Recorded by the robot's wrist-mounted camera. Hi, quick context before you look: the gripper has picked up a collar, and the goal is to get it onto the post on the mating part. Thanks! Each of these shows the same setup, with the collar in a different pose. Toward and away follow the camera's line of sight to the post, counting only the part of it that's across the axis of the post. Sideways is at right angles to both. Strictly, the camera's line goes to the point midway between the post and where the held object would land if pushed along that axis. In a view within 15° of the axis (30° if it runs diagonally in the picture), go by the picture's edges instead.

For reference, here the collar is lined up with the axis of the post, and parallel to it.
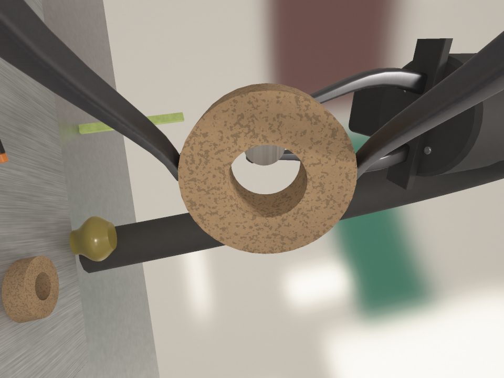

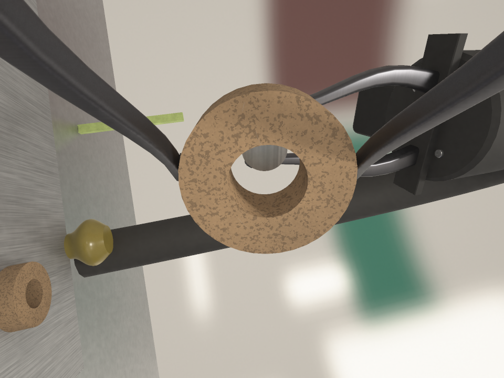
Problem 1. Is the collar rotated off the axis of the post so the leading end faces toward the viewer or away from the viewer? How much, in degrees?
0°
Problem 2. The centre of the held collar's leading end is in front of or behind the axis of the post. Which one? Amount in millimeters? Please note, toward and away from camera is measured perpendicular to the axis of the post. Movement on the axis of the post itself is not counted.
2.1 mm behind
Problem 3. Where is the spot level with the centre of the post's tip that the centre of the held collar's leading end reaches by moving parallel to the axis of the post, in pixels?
(264, 154)
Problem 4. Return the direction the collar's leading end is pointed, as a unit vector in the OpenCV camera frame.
[-0.01, -0.45, 0.89]

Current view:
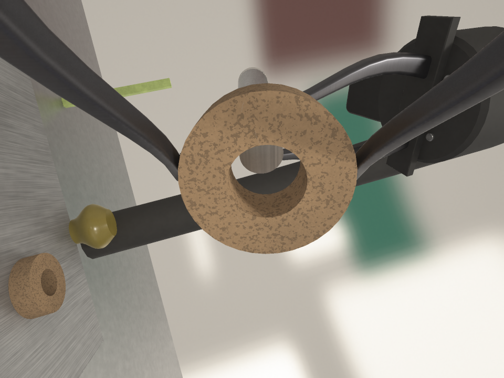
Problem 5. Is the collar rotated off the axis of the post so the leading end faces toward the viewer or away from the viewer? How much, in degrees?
8° away
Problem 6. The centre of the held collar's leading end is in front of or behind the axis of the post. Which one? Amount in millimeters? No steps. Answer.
2.9 mm in front
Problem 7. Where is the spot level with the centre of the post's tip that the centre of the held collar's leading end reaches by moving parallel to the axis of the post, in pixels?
(263, 148)
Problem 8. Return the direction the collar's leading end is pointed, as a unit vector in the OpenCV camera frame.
[0.02, -0.45, 0.89]

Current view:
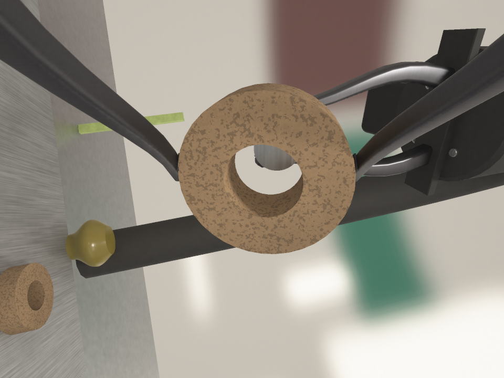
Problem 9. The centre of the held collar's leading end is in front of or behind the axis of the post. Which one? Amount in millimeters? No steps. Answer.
3.4 mm behind
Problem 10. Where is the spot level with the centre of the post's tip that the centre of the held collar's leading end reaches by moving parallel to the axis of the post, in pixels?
(268, 157)
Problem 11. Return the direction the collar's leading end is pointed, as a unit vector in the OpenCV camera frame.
[0.17, -0.44, 0.88]

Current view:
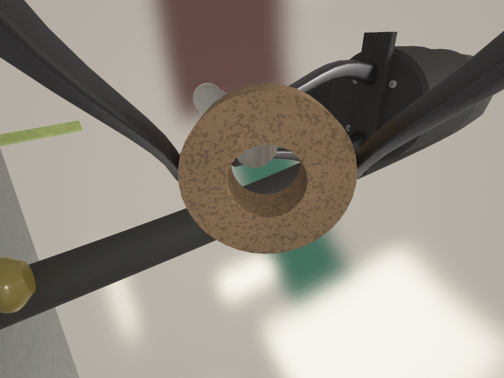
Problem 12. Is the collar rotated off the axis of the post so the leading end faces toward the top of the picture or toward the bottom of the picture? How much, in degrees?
0°
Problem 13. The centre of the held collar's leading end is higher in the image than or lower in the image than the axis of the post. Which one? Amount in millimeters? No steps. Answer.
3.7 mm lower
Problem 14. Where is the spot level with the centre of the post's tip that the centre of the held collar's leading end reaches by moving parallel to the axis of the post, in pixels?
(256, 154)
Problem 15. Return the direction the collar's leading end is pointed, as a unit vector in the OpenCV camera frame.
[0.02, -0.45, 0.89]

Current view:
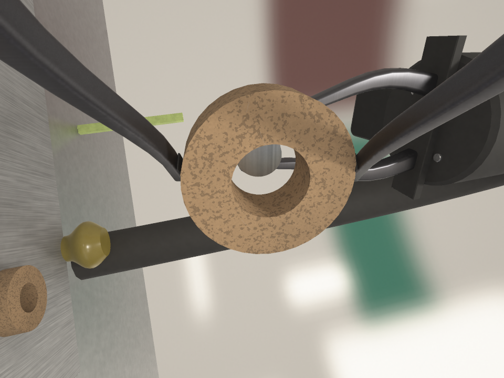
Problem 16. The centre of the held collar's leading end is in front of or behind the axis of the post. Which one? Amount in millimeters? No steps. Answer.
1.1 mm behind
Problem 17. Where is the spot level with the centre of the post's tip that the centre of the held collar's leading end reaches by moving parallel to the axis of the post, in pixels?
(261, 157)
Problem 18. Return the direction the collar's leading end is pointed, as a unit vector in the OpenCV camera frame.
[-0.15, -0.44, 0.89]

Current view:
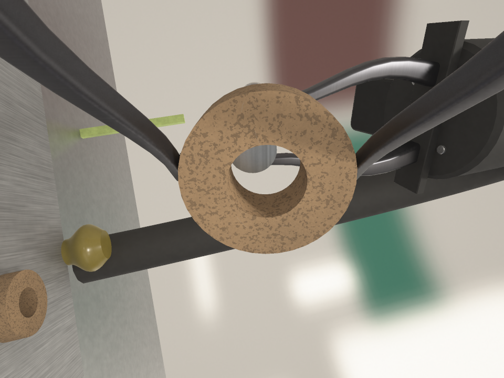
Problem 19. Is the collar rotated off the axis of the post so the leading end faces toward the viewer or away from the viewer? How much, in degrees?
0°
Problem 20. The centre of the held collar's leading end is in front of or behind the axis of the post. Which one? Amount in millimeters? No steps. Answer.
4.9 mm behind
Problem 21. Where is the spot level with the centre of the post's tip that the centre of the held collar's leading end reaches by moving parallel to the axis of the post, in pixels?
(265, 161)
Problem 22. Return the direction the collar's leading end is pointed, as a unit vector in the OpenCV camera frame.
[0.02, -0.45, 0.89]

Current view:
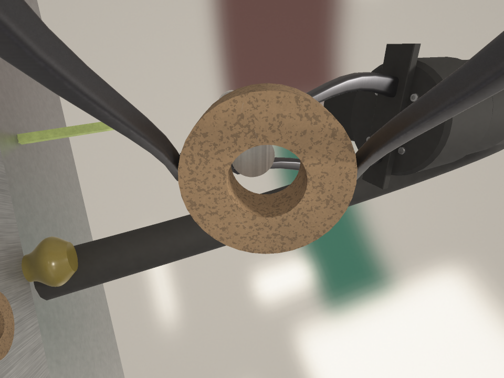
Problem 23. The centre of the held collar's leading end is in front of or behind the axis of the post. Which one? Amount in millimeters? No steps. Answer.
1.0 mm in front
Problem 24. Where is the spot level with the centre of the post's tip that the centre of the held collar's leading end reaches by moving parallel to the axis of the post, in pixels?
(259, 151)
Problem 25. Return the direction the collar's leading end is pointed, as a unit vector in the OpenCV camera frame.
[0.02, -0.45, 0.89]
